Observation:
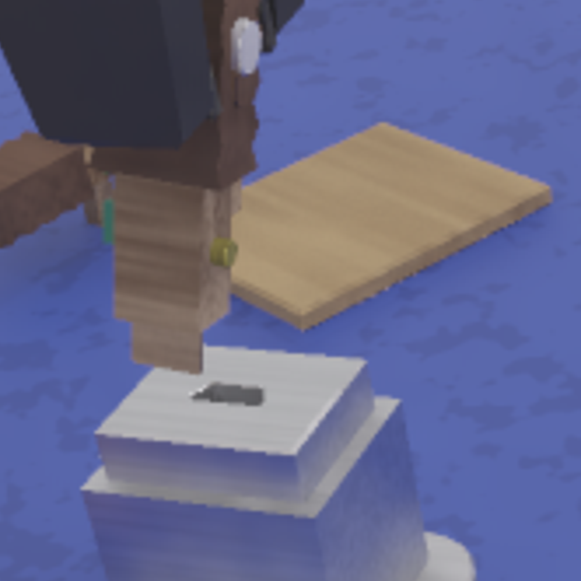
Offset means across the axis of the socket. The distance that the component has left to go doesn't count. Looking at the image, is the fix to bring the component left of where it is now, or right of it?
The fix is to bring it right.
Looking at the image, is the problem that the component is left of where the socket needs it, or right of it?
It's left of it.
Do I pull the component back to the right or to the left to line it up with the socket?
right
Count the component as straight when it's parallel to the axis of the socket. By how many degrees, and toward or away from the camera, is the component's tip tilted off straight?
6 degrees, toward the camera.
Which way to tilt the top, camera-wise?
Toward the camera.
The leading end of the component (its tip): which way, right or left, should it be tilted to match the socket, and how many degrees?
Right, 14°
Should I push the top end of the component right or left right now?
Left
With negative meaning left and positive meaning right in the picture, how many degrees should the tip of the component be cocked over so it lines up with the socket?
14°
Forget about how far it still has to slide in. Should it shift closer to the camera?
No
